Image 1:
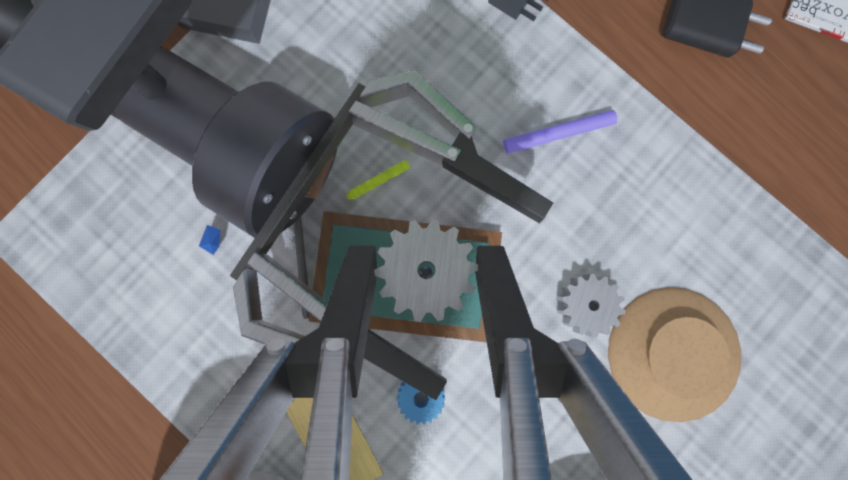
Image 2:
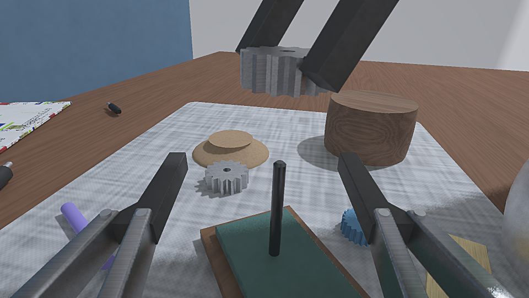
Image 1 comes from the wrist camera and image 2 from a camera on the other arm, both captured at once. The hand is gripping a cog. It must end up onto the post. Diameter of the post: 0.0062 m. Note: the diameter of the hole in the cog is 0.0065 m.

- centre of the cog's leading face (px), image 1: [426, 270]
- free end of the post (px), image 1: [425, 273]
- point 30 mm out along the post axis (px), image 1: [425, 271]
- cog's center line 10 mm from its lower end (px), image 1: [426, 270]
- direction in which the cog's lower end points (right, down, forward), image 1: [-0.01, 0.08, 1.00]
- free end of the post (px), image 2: [279, 161]
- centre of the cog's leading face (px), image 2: [284, 85]
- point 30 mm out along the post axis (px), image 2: [284, 98]
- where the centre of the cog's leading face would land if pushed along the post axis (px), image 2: [280, 161]
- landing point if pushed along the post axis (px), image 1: [426, 273]
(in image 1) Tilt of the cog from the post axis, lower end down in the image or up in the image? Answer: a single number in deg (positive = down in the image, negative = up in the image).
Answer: -0.3
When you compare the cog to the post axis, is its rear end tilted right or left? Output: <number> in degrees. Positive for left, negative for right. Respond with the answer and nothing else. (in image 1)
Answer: -0.3
